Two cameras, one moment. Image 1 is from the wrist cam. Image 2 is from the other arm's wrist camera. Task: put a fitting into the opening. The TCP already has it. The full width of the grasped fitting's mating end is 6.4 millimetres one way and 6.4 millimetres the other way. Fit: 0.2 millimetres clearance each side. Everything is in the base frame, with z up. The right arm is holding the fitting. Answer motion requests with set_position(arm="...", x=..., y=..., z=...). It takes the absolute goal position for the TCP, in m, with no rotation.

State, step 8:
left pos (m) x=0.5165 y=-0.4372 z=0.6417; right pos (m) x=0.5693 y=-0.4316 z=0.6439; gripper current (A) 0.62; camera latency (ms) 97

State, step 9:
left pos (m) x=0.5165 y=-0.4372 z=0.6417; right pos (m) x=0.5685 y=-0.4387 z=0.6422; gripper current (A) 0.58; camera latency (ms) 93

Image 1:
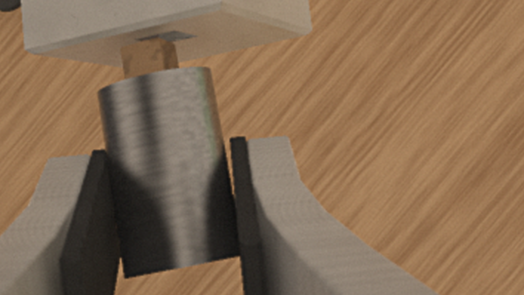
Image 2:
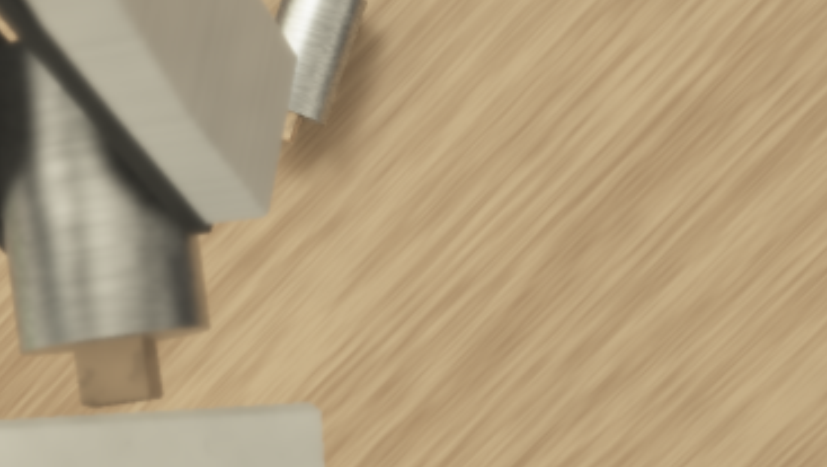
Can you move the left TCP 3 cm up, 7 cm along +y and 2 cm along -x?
set_position(arm="left", x=0.4965, y=-0.3672, z=0.6717)
